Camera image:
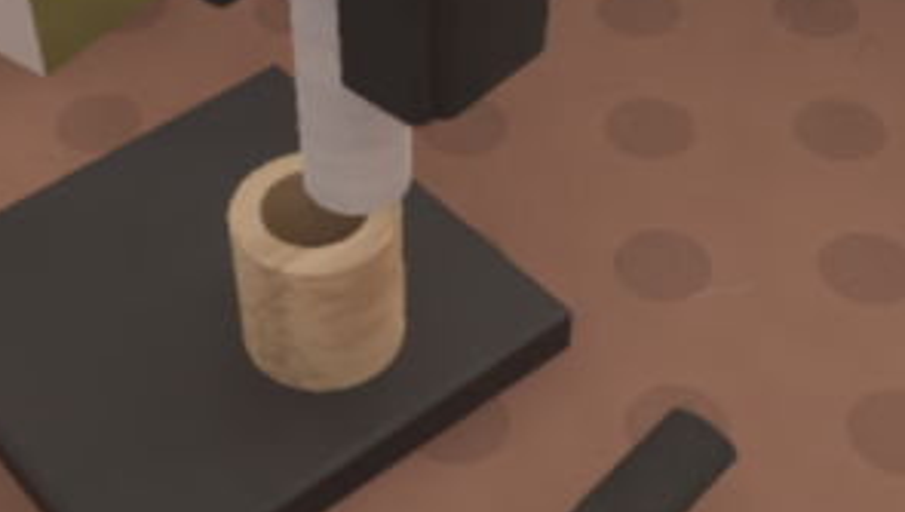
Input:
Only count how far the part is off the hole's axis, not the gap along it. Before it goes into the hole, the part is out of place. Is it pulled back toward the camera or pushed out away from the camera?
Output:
Pushed out
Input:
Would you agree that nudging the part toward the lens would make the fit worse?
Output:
No
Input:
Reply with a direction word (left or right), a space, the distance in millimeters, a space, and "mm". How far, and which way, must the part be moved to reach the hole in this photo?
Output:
left 3 mm
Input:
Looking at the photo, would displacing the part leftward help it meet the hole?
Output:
Yes
